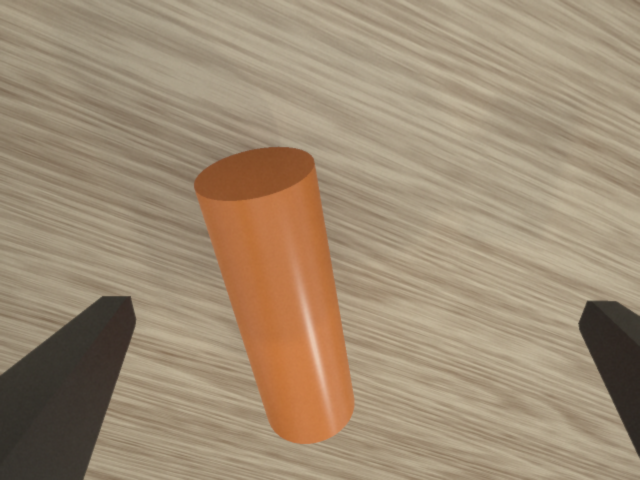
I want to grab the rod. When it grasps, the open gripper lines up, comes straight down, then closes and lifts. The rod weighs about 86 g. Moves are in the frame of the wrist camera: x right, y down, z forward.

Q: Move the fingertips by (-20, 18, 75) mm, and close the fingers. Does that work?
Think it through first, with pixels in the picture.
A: Open fingertips: (155, 328) and (424, 330)
Their height above the table: 7 mm
Way in: clear.
The fingers overlap it by 28 mm from their tips.
Width at the pads: 36 mm
Once gripped, the pads press on it about 5° from head-on.
Weight: about 86 g
Center of mass: (287, 306), 21 mm horizontally from the middle of where it's gripped
The pads can hold that.
Answer: Yes.

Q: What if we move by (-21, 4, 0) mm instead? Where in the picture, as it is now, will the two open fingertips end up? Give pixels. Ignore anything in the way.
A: (40, 323) and (490, 328)

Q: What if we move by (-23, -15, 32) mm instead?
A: (97, 241) and (447, 245)
